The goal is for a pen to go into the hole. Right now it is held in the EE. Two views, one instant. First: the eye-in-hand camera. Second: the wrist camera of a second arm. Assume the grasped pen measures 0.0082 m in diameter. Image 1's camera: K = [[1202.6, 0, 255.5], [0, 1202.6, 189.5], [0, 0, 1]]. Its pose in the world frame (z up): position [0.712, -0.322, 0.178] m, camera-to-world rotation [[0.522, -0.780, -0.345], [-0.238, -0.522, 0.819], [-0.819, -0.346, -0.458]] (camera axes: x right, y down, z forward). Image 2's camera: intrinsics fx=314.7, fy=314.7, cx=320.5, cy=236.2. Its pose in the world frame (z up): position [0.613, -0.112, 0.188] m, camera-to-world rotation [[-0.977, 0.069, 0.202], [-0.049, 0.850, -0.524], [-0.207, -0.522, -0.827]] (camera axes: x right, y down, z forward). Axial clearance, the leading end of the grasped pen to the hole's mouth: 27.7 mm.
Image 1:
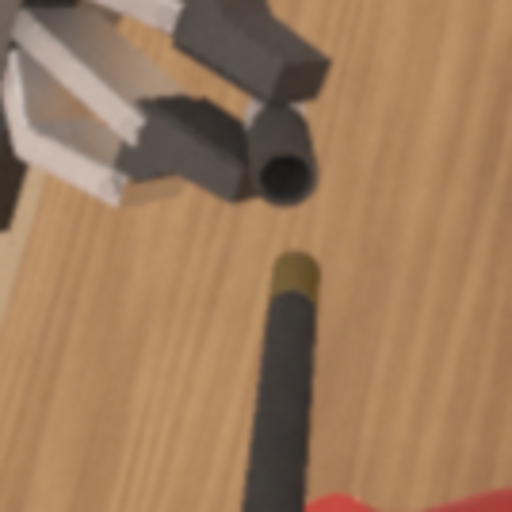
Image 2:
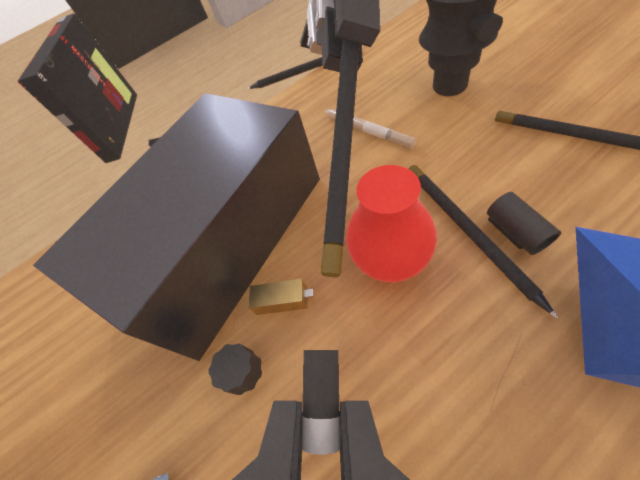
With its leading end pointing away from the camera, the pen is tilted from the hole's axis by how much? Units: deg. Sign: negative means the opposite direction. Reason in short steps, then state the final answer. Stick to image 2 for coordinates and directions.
Leading end at (330, 276)
50 mm back along its center line: (340, 161)
If it were straight, that would be at (329, 166)
The difference has a component of 6.0 px toward the camera
At about 1.22 px/mm, that's 6.0 / 1.22 = 4.9 mm
Its rear end leans asin(4.9 / 50) = 6° that way, so its leading end points away from the camera
Answer: 6
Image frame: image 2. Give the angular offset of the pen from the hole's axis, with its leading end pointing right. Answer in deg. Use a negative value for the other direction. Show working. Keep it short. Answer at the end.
Leading end at (330, 276)
50 mm back along its center line: (340, 161)
If it were straight, that would be at (329, 166)
The difference has a component of 10.9 px right
At about 2.26 px/mm, that's 10.9 / 2.26 = 4.8 mm
Its rear end leans asin(4.8 / 50) = 6° that way, so its leading end points left
Answer: -6
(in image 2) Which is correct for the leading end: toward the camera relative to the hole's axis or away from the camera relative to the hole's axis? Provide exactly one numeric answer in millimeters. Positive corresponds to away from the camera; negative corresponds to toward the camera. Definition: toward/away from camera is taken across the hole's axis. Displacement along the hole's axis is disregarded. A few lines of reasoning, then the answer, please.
Image 2: leading end at (330, 276), hole at (320, 350)
Image 1: leading end at (296, 268), hole at (285, 177)
Let g be the gap along the axis, d the offset away from image 2's camera, and s the offset to the right in image 2
s ≈ 3.8 mm
In image 2 it looks 27.8 mm out along the axis: 1.0 g + 0.02 d = 27.8
In image 1 it looks -0.6 mm across the axis (right is positive): 0.88 d - 0.48 s = -0.6
Solving: g = 27.8 mm, d = 1.4 mm
Answer: 1.4
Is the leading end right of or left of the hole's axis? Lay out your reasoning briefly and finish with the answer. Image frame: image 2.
Leading end at (330, 276), hole at (320, 350)
Gap along the axis ≈ 27.7 mm
Pushed straight in, it lands at (331, 350)
Its miss has a component of 10.3 px right
Scale that way ≈ 2.71 px/mm
Offset = 10.3 / 2.71 = 3.8 mm
Answer: right
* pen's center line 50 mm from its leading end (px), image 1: (276, 471)
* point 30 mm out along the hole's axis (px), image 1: (297, 253)
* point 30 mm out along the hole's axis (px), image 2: (320, 269)
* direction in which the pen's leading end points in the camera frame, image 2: [-0.09, 0.97, -0.22]
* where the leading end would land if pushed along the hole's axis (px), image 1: (285, 196)
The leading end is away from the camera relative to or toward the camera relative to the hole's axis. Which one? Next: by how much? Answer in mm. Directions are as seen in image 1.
away, 4.0 mm
